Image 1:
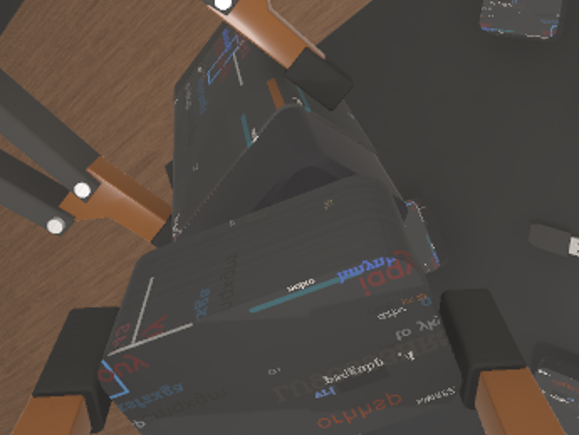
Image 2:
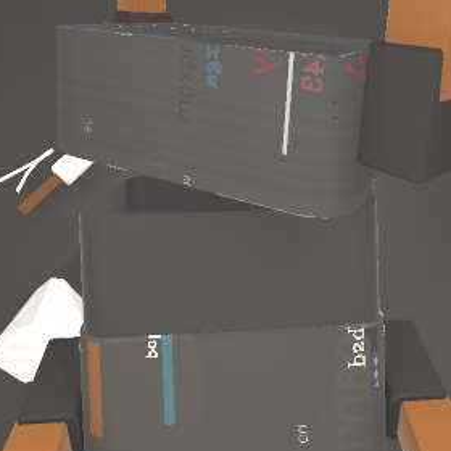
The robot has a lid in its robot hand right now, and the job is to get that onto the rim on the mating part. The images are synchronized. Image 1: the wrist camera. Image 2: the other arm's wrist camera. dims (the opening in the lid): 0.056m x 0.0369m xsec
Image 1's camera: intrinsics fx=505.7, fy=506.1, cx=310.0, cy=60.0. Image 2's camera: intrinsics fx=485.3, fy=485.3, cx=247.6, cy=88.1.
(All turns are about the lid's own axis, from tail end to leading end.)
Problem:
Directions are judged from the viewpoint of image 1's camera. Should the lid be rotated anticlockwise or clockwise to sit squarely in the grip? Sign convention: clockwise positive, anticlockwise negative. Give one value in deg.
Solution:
22.1
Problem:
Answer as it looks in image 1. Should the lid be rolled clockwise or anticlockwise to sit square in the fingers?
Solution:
clockwise
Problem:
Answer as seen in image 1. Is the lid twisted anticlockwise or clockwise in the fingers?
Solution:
anticlockwise
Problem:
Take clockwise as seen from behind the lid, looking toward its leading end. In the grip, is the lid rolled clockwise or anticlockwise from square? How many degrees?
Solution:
22.1 deg anticlockwise
